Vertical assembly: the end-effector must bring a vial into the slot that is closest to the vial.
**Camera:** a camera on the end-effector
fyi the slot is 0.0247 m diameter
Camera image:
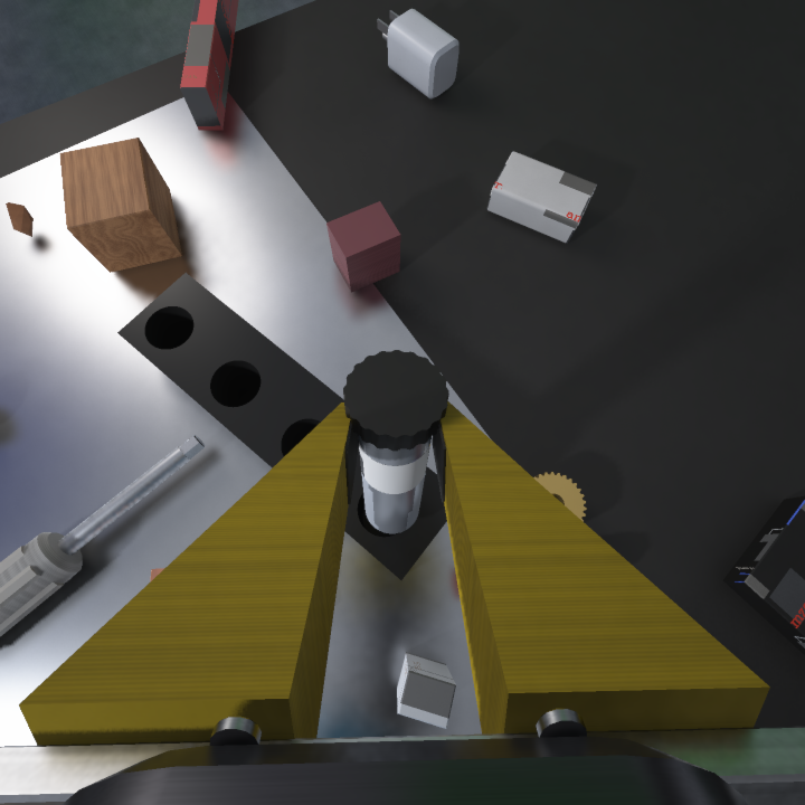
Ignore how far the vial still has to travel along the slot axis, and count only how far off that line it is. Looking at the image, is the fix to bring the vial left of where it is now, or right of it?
The fix is to bring it left.
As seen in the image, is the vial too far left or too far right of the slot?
Too far right
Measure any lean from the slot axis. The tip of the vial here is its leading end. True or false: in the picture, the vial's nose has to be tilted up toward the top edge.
True
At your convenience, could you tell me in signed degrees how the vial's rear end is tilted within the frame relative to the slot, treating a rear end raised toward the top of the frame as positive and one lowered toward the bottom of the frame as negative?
+15°
